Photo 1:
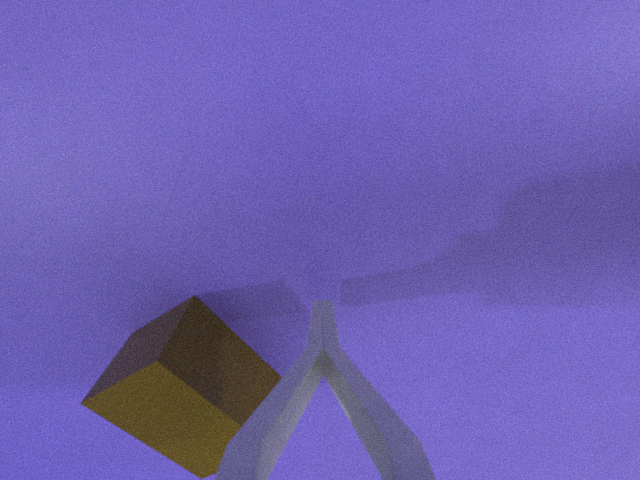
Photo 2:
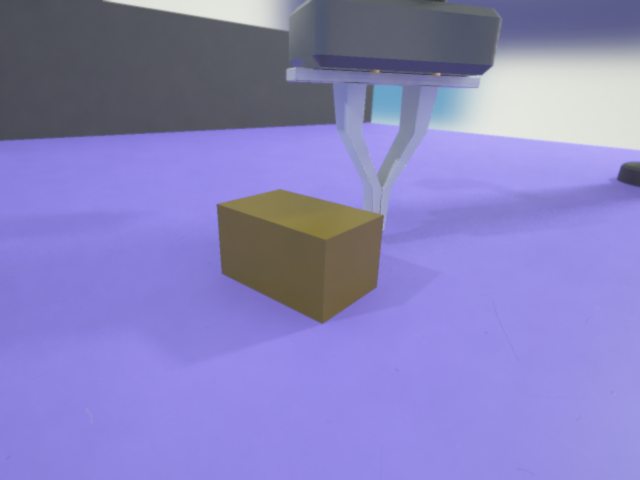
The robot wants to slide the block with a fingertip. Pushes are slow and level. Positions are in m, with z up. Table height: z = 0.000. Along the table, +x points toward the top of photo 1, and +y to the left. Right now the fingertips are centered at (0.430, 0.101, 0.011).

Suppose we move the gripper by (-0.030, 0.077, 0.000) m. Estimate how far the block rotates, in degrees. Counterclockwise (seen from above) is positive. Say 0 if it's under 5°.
49

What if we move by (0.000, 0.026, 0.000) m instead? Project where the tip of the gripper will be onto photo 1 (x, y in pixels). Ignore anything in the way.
(263, 313)
